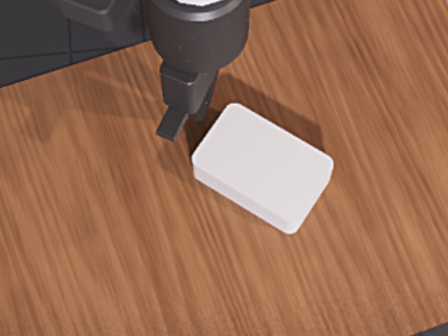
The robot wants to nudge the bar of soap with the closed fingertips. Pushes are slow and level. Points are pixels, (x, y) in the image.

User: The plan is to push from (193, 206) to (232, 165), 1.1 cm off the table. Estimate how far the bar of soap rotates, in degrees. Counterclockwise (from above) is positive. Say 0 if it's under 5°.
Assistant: -27
